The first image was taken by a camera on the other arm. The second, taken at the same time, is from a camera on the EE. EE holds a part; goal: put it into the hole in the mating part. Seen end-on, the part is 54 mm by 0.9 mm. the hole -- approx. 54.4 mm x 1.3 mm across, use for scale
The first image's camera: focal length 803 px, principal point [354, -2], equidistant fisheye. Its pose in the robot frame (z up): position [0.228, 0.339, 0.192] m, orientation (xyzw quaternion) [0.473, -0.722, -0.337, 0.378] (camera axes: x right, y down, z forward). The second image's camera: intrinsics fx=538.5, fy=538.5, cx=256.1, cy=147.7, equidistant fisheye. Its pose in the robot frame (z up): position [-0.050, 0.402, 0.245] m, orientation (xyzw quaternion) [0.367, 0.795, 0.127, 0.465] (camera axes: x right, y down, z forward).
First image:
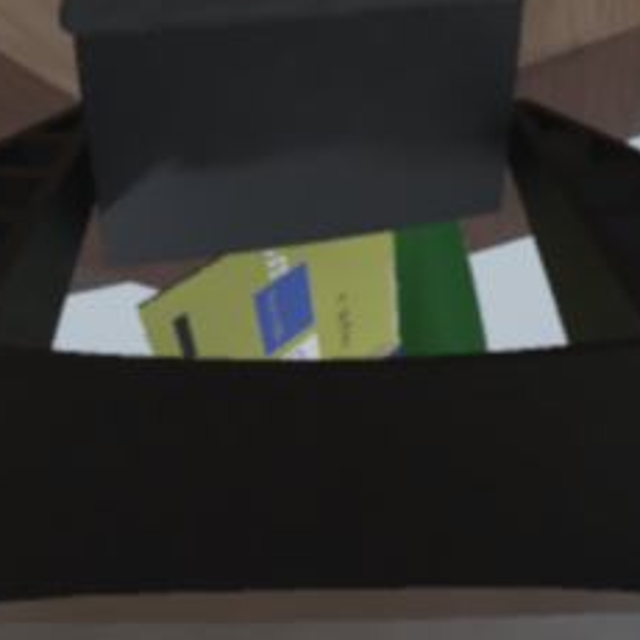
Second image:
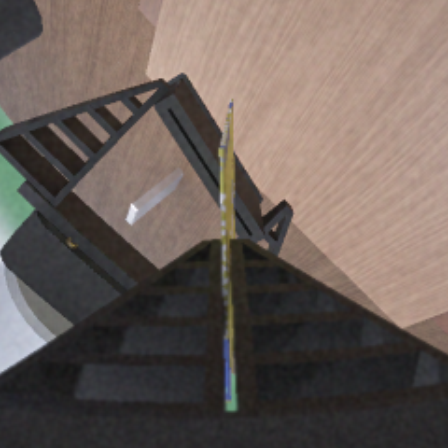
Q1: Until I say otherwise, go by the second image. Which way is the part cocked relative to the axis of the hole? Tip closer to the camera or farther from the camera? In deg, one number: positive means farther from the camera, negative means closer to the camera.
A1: 5.1

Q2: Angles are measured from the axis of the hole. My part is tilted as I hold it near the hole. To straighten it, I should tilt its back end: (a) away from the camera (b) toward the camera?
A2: a

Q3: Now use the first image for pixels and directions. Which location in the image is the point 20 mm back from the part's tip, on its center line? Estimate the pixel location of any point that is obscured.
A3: [288, 311]

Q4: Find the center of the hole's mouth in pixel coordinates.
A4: [308, 227]

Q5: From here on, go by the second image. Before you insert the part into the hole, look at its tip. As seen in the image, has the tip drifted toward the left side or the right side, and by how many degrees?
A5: The right side, 1.8 degrees

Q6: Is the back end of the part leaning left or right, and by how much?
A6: Left, 1.8°

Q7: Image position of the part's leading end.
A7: [232, 178]

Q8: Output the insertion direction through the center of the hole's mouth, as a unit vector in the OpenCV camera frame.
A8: [-0.05, -0.28, 0.96]

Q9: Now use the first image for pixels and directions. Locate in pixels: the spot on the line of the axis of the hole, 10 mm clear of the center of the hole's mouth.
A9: [309, 278]

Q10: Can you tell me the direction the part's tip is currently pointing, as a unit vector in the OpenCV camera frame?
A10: [-0.07, -0.92, -0.38]

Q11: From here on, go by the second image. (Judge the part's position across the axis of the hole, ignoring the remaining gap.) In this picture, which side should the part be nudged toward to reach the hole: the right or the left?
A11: It should be nudged toward the left.

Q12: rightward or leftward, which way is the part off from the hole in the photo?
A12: rightward

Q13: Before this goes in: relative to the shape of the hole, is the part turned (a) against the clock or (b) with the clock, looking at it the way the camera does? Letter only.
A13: b

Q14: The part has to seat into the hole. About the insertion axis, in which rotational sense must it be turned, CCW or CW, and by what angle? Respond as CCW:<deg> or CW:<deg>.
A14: CCW:30.3

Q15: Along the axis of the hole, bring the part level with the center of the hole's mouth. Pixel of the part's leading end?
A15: [232, 175]

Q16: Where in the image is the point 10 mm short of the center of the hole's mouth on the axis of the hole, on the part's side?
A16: [210, 184]

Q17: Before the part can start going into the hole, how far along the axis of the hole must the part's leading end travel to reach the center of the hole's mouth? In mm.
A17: 2.6 mm

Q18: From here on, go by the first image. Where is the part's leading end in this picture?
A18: [274, 222]

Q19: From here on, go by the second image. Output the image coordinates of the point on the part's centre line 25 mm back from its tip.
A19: [231, 198]

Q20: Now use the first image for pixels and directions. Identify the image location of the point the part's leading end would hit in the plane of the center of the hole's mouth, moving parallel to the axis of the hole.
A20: [274, 209]

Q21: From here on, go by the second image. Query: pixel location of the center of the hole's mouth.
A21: [211, 174]

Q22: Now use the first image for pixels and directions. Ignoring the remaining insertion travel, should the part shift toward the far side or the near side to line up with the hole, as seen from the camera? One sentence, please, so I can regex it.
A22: It should shift toward the near side.

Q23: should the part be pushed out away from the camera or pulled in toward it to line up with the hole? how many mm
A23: pulled in toward the camera, 5.2 mm

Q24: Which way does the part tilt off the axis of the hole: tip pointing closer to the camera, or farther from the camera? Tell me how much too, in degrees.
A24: 2.3° closer

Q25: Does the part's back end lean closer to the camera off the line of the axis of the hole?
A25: No

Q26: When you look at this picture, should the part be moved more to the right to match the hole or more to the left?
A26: right
